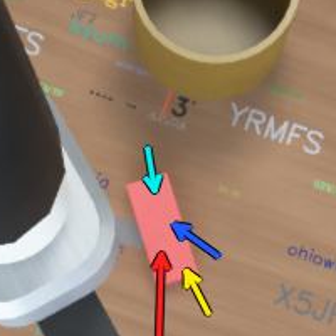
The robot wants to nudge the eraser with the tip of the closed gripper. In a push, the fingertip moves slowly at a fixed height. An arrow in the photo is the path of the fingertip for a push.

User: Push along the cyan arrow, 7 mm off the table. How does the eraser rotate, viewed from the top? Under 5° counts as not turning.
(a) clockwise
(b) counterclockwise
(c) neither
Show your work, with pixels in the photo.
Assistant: The push goes from [147, 148] to [154, 190].
In the photo, it goes mostly down.
The center of mass is at [161, 230].
The push's line passes through the center of mass.
Pushing down, through the center of mass, slides it with almost no turn.
Answer: c
